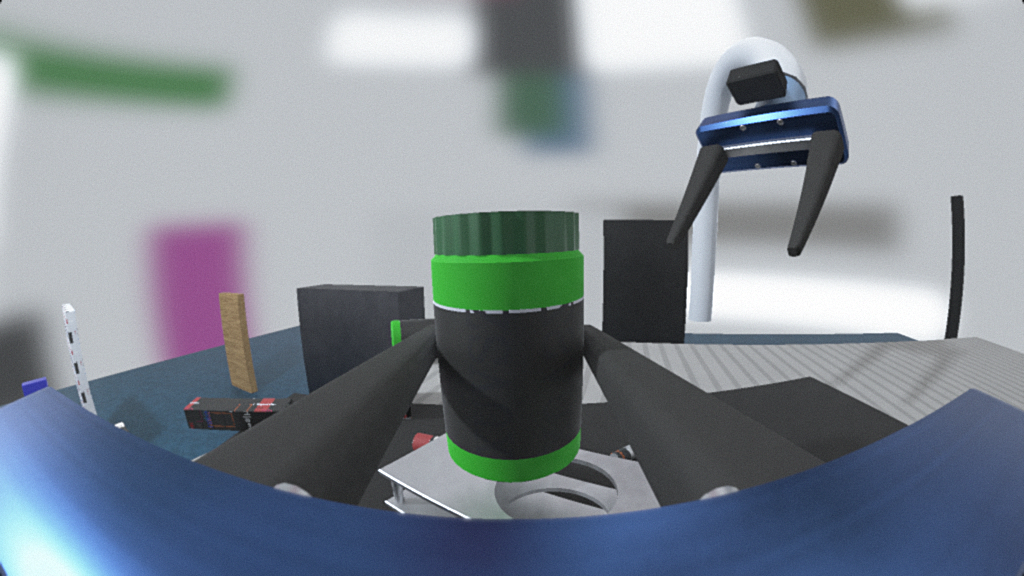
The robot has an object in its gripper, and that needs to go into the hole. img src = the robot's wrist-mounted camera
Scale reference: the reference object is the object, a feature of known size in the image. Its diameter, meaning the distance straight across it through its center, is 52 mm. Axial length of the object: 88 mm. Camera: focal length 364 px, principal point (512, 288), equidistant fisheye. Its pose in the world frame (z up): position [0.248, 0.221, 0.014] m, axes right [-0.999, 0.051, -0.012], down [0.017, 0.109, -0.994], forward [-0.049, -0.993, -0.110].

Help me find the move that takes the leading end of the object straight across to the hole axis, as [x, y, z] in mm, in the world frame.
[-18.1, -0.8, 0.0]
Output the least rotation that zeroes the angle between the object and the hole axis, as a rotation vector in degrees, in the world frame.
[2, -1, 0]
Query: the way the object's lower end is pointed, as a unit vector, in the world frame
[-0.02, -0.04, -1.00]
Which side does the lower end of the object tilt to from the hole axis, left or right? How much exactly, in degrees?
1° right
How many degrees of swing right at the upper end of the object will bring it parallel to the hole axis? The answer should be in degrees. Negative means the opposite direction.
+1
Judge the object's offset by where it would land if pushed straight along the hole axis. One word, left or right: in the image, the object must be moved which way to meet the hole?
right
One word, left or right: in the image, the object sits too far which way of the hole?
left
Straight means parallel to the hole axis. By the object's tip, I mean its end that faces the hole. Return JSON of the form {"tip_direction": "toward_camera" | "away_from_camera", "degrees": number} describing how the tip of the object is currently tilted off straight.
{"tip_direction": "away_from_camera", "degrees": 2}
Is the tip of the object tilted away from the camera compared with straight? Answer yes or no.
yes
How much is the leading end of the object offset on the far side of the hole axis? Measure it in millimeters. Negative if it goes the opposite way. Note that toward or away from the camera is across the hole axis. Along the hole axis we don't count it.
-3
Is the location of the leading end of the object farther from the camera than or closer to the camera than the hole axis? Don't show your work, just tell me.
closer
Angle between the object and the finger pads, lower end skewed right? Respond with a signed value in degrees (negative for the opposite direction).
+2
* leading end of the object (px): (514, 445)
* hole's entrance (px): (556, 488)
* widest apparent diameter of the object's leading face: 121 px
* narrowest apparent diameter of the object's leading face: 65 px
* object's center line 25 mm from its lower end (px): (511, 389)
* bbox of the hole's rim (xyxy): [494, 457, 617, 529]
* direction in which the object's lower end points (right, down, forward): [0.03, 0.99, 0.15]
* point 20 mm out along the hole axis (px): (558, 451)
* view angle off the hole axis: 52°
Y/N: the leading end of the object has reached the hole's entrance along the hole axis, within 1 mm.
no
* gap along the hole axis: 25 mm
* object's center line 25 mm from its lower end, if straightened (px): (513, 388)
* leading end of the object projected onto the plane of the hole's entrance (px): (514, 492)
